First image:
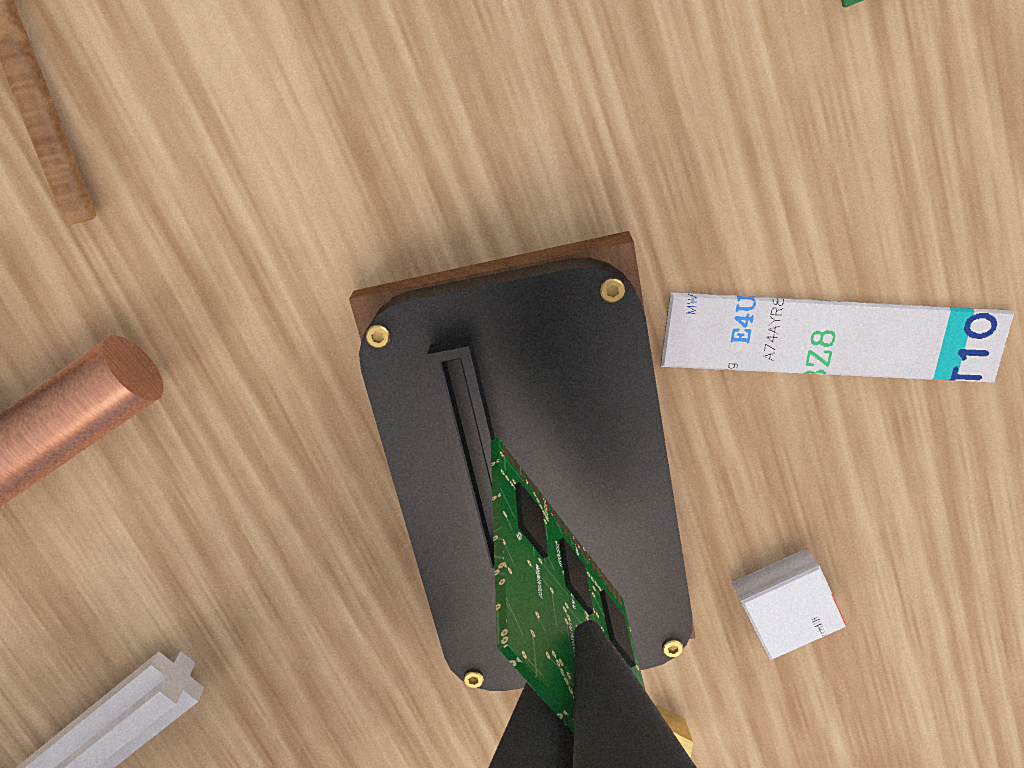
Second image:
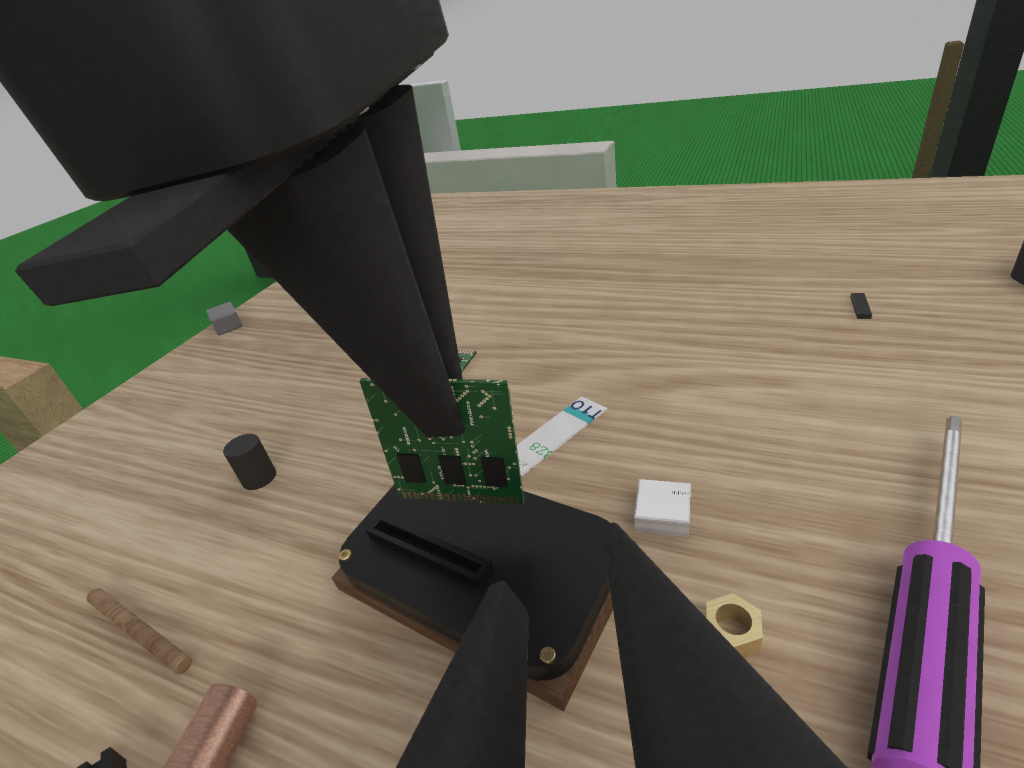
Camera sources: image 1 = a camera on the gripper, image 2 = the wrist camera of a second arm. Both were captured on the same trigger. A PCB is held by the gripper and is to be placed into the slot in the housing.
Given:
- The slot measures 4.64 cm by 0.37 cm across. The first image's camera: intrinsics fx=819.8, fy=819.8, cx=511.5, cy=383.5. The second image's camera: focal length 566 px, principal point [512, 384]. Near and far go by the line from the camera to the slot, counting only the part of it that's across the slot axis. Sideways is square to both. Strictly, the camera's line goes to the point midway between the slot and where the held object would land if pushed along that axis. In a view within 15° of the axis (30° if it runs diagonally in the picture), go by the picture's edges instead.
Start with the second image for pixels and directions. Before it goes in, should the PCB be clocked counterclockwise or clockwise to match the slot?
clockwise
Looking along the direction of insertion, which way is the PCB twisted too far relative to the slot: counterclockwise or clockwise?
counterclockwise
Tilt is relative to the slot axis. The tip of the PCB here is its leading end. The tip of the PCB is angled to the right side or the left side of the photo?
It is angled to the left side.
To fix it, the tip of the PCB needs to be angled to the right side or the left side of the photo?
It needs to be angled to the right side.
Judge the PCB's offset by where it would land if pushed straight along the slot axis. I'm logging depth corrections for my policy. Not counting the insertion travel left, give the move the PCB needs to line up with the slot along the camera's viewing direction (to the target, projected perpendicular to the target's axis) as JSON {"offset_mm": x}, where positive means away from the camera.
{"offset_mm": -1.5}
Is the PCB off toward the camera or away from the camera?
away from the camera
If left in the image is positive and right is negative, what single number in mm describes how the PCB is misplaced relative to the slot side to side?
-17.2 mm
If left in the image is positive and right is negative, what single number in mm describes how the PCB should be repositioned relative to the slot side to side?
+17.2 mm
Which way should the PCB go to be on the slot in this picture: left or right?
left
